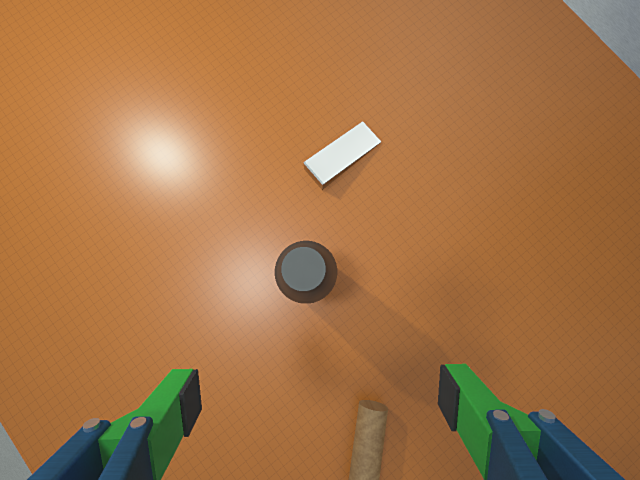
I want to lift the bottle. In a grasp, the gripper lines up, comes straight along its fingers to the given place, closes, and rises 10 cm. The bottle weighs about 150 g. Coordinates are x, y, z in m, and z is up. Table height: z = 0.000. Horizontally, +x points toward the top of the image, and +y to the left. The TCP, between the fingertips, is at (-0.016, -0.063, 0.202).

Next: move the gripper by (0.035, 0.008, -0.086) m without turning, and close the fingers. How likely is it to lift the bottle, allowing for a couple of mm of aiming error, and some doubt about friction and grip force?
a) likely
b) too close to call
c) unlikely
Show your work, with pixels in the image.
Open fingertips: (235, 298) and (380, 296)
Their height above the table: 0.116 m
Way in: clear.
The fingers overlap it by 0.012 m from their tips.
They meet a corner or a slope.
That's too steep for friction to hold.
Answer: c

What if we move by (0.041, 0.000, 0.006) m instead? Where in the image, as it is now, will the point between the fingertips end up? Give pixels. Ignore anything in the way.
(319, 289)

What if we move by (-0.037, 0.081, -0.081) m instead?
(196, 408)

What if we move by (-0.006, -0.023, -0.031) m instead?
(363, 381)

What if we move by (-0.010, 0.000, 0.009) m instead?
(319, 418)
